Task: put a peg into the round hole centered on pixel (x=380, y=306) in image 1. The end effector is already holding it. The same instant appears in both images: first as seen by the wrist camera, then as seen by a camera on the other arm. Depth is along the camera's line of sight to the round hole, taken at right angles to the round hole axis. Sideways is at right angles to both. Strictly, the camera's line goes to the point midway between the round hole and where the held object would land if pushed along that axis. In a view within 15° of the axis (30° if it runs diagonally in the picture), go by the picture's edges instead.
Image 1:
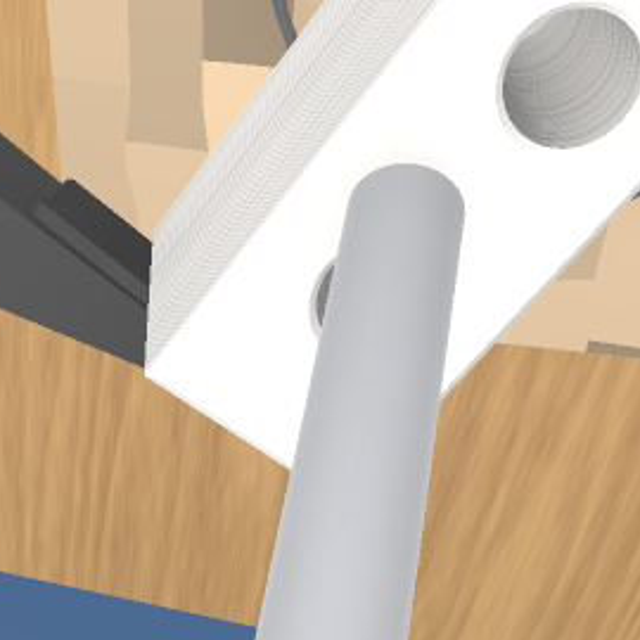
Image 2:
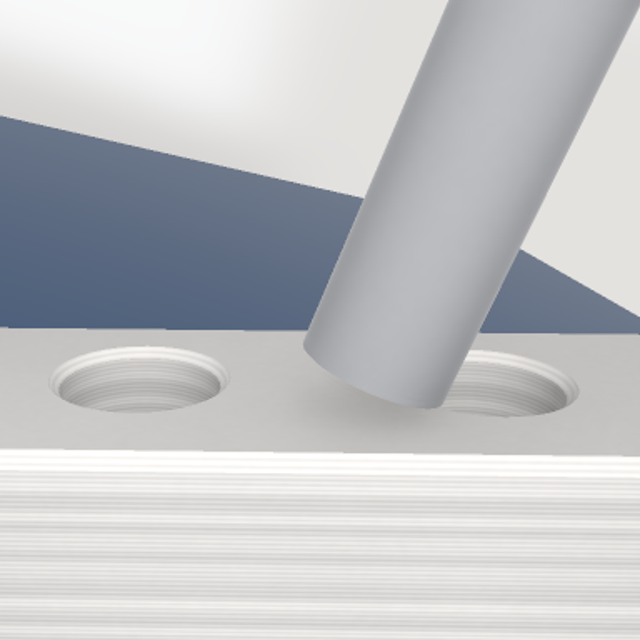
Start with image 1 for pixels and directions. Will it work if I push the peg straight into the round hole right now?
No. Swing the peg's back end 16° to the right and 13° nearer to the camera, pivoting on its tip. Move the peg 0.45 cm to the left and 0.92 cm further from the camera. Then slide it straight in.
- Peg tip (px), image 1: (405, 212)
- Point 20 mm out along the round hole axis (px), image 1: (404, 406)
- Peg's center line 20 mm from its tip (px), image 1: (378, 366)
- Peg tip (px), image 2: (373, 370)
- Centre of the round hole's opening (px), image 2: (483, 380)
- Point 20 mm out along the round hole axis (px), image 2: (516, 99)
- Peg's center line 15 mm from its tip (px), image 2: (469, 162)
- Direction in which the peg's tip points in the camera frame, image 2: [-0.35, 0.86, 0.37]
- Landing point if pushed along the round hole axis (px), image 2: (370, 405)
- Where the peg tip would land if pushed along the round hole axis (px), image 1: (402, 202)
